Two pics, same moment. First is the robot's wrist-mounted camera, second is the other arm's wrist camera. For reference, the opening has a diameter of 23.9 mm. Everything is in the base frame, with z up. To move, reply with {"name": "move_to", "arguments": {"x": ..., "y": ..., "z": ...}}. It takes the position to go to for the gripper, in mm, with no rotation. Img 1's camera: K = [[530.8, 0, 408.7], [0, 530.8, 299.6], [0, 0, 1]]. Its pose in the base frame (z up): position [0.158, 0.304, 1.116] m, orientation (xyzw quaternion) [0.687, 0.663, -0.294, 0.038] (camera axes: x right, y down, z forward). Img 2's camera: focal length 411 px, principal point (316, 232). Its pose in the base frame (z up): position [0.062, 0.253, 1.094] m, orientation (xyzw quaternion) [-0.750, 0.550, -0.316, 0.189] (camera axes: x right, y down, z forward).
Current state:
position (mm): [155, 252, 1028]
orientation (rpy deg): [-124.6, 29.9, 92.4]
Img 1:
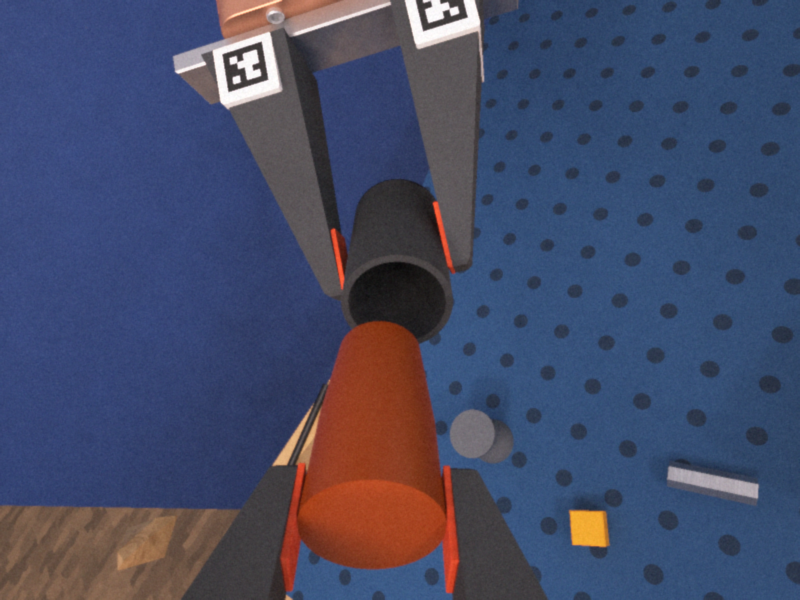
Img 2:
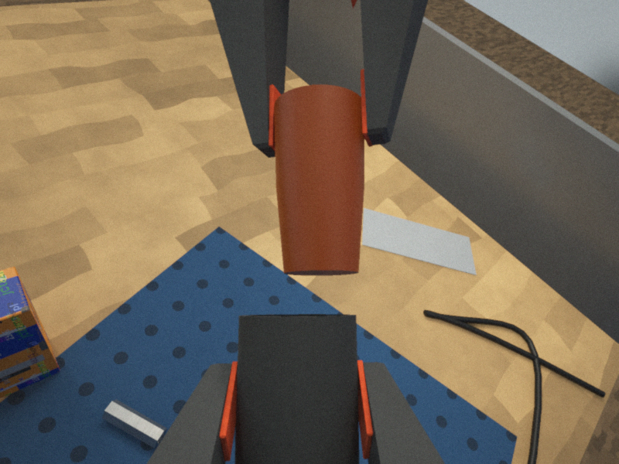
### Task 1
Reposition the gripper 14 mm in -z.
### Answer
{"name": "move_to", "arguments": {"x": 155, "y": 252, "z": 1014}}
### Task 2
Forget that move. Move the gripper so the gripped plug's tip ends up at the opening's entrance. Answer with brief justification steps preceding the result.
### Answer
Now at [155, 252, 1028]
Move by [-13, 3, -2]
x: 155 - 13 = 142
y: 252 + 3 = 255
z: 1028 - 2 = 1026
Answer: {"name": "move_to", "arguments": {"x": 142, "y": 255, "z": 1026}}
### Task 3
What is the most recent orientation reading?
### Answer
[-124.6, 29.9, 92.4]
